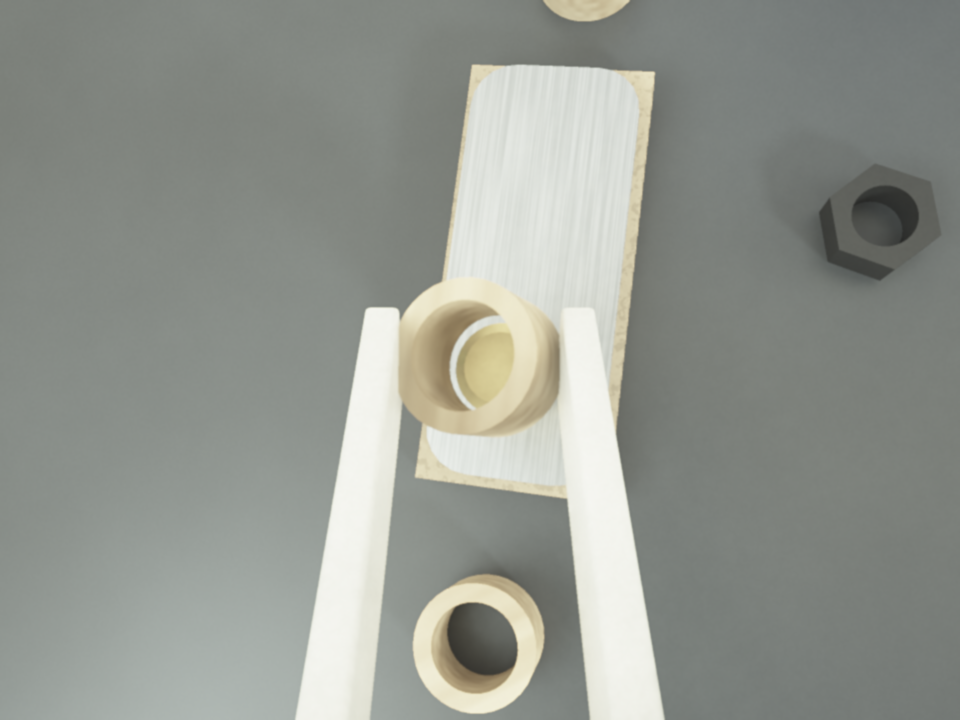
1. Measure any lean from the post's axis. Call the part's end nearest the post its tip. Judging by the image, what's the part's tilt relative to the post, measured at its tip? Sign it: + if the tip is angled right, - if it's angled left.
12°
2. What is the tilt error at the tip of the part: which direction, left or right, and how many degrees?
Right, 12°
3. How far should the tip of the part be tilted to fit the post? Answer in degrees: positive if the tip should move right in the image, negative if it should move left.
-12°
